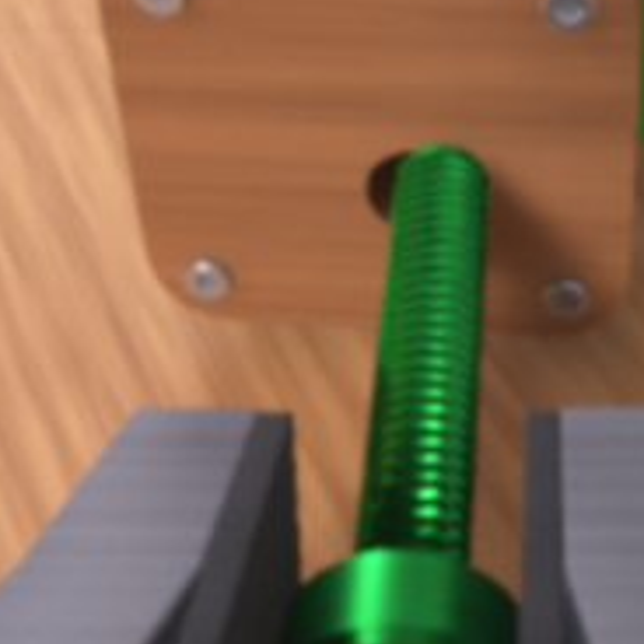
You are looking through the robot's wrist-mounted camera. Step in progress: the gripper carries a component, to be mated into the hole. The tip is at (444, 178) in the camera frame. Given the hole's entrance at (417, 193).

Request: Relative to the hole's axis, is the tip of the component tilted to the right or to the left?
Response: Left

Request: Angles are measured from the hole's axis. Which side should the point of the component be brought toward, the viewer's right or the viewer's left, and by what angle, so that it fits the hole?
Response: The viewer's right, 4°

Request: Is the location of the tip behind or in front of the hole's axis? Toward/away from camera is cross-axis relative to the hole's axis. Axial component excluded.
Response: In front

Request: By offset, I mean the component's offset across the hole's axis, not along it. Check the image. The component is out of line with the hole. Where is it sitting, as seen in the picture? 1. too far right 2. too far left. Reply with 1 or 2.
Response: 1

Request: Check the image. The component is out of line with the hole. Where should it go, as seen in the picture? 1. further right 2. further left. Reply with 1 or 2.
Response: 2

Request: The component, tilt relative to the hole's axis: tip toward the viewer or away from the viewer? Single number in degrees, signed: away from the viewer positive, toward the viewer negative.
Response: 1

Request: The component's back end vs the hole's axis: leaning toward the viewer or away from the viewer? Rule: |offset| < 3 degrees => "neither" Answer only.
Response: neither
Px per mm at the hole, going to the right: 11.8
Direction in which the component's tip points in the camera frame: [0.00, -0.62, 0.78]
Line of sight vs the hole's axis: 39 degrees
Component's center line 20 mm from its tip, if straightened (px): (412, 339)
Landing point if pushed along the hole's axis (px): (444, 175)
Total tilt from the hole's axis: 4 degrees
